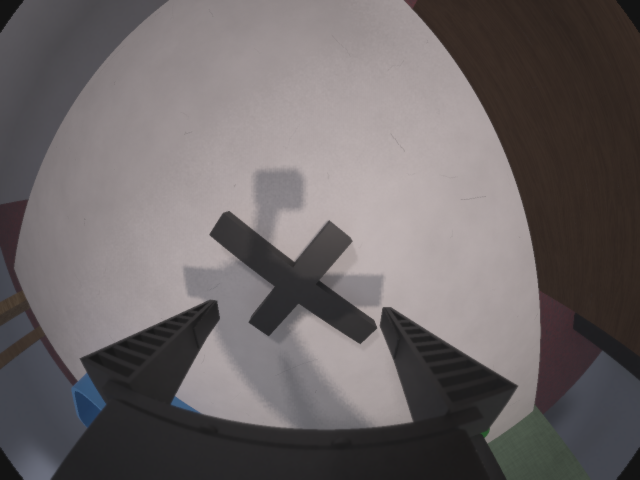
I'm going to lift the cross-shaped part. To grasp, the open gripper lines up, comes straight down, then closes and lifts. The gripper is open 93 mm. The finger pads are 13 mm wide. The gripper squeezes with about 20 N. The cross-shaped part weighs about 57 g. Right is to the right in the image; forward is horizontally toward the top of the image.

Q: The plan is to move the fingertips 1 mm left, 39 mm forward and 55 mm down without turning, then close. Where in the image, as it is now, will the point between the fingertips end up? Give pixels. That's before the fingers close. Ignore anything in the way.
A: (301, 228)

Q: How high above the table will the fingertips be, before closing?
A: 6 mm

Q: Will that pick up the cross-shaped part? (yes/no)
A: no

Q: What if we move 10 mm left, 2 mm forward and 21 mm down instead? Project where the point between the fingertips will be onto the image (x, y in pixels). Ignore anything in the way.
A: (285, 295)
